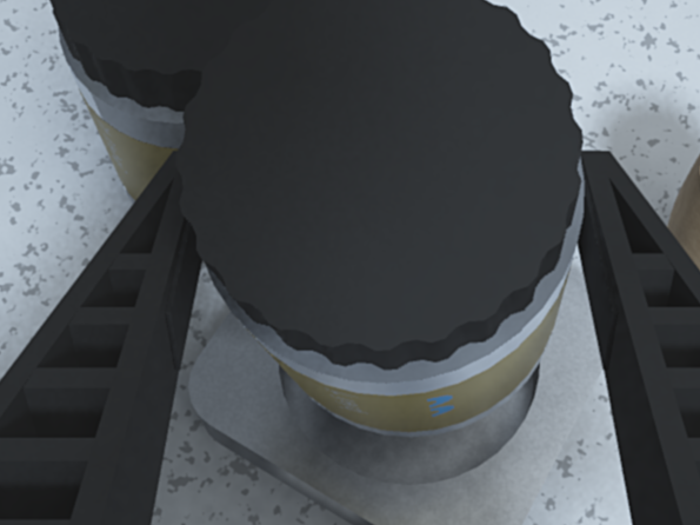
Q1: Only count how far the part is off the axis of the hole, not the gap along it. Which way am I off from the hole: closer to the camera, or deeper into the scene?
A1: Deeper into the scene.
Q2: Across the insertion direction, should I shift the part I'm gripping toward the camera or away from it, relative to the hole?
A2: I should shift it toward the camera.
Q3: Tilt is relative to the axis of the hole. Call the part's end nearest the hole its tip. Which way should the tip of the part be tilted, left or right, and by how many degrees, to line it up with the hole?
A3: Left, 4 degrees
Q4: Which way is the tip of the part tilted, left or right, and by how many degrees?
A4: Right, 4 degrees
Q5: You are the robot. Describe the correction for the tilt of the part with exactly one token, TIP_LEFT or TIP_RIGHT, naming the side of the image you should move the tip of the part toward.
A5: TIP_LEFT
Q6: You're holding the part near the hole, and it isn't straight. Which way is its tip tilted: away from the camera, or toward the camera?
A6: away
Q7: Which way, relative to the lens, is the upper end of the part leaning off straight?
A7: Toward the lens
